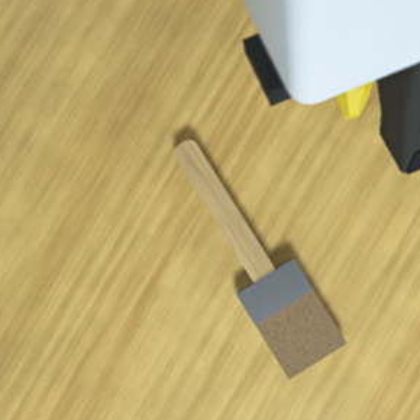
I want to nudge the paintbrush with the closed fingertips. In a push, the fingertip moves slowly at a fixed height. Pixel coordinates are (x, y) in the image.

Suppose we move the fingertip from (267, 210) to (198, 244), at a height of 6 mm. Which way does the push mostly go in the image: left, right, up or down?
left

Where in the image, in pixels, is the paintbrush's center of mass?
(263, 274)

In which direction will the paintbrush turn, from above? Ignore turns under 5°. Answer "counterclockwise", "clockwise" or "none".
counterclockwise
